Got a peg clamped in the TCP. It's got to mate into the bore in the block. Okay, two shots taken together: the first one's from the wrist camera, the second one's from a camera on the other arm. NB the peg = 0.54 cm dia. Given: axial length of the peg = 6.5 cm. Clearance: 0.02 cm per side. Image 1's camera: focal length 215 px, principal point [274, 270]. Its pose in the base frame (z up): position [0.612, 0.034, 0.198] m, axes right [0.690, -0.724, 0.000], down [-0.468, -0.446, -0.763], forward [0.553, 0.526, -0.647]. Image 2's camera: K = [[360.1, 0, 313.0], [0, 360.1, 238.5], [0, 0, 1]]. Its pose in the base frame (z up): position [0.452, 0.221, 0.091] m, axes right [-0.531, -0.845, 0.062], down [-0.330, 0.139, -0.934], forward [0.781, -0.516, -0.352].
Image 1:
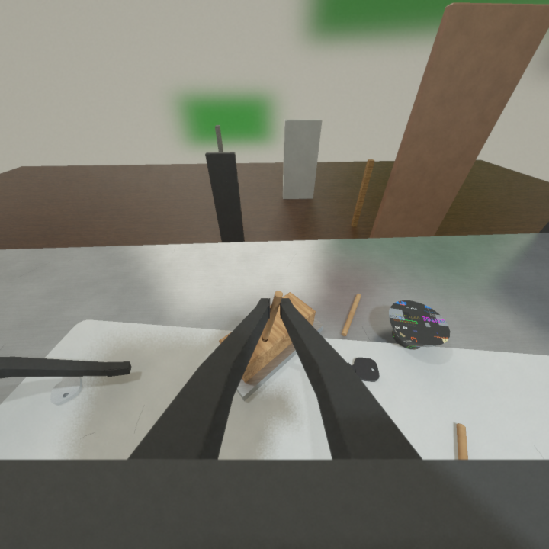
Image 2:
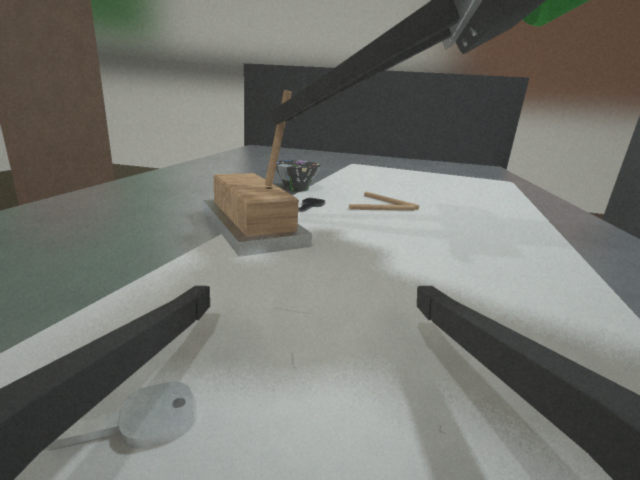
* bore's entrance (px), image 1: [264, 338]
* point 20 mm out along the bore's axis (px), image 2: [269, 159]
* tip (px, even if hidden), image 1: [265, 336]
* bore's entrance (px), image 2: [269, 188]
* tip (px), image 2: [268, 185]
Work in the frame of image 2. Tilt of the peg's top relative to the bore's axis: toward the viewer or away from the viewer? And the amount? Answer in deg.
6° away
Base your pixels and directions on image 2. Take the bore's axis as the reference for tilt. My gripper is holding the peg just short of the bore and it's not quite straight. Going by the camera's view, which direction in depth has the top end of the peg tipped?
Away from the camera
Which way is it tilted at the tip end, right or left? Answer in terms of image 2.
left
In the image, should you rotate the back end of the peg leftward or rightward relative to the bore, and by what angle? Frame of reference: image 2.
Leftward, 11°
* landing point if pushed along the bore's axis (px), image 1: [265, 337]
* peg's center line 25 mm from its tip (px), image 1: [269, 323]
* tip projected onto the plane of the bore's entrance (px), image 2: [268, 187]
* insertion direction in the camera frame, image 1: [0.00, 0.76, 0.65]
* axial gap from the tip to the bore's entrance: 1.7 mm
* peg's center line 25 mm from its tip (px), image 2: [275, 150]
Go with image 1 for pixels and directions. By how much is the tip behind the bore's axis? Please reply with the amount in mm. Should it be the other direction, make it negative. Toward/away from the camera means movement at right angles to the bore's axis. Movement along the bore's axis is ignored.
+0.8
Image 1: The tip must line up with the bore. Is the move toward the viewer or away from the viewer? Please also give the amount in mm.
0.8 mm toward
